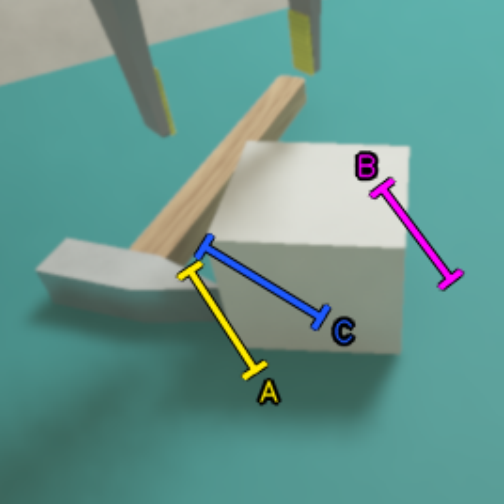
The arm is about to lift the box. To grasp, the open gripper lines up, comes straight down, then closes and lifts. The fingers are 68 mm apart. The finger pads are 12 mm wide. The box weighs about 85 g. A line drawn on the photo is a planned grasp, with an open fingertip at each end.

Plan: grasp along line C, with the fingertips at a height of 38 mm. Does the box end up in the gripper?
No
